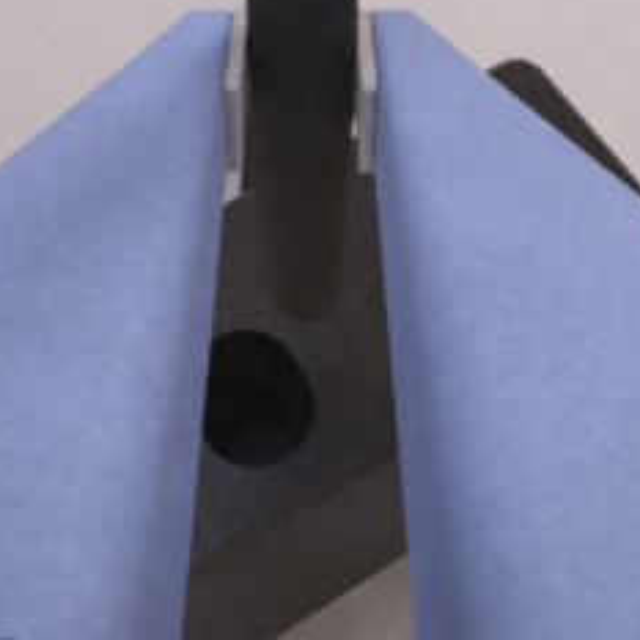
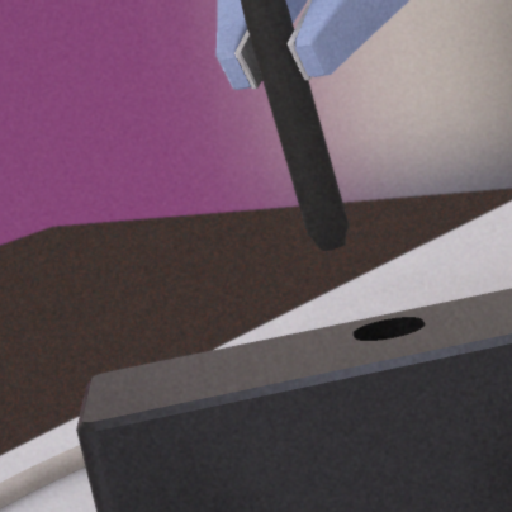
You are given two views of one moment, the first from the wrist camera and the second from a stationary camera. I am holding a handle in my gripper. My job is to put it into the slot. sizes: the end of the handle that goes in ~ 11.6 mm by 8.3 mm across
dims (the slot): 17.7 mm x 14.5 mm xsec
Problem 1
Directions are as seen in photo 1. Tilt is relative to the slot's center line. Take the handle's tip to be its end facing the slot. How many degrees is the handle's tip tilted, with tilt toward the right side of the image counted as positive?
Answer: -2°

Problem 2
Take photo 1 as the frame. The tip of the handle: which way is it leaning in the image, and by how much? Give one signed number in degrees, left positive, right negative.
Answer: 2°

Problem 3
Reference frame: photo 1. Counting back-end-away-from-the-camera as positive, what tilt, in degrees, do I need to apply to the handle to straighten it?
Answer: -8 degrees

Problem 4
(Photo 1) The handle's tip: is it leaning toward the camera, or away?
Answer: toward

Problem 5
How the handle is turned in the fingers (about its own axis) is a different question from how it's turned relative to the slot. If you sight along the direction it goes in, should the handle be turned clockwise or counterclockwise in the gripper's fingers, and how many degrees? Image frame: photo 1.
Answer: Clockwise, 30 degrees

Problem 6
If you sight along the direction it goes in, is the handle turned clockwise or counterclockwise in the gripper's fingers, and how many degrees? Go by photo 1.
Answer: Counterclockwise, 30 degrees

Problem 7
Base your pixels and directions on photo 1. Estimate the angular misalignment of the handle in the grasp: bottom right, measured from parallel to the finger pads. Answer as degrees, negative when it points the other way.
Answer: 0

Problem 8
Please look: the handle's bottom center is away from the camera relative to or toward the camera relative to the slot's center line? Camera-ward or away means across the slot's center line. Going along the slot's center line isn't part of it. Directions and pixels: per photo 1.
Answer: Away

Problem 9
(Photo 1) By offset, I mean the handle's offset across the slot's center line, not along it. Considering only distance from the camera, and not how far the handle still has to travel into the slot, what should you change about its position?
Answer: Move it closer to the camera
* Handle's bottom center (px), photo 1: [300, 297]
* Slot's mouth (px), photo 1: [249, 395]
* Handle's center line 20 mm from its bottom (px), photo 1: [300, 189]
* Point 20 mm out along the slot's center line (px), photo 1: [241, 330]
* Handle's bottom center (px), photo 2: [332, 244]
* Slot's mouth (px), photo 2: [388, 328]
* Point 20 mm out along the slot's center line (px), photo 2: [370, 232]
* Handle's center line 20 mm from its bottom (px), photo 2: [305, 148]
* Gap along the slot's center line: 19 mm
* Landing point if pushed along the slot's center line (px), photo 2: [350, 337]
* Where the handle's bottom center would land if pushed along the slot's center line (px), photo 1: [302, 362]
